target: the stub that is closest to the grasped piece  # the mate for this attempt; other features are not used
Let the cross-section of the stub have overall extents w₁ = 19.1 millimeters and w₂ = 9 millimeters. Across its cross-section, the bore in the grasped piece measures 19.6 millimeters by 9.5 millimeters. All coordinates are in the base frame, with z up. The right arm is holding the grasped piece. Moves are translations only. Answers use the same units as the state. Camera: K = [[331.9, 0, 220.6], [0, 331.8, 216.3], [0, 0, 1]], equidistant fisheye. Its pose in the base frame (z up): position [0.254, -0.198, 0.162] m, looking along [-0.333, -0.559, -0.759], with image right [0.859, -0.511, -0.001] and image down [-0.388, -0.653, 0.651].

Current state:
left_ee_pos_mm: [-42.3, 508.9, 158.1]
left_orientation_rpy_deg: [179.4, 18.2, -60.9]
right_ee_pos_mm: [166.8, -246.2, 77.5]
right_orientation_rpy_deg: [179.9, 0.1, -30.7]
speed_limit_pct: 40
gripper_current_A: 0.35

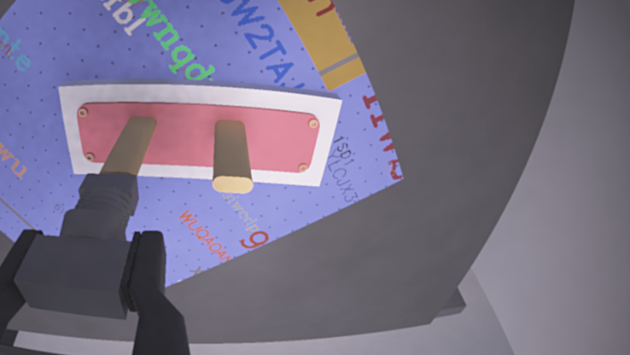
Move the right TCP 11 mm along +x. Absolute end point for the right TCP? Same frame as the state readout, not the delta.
[177.8, -246.2, 77.5]
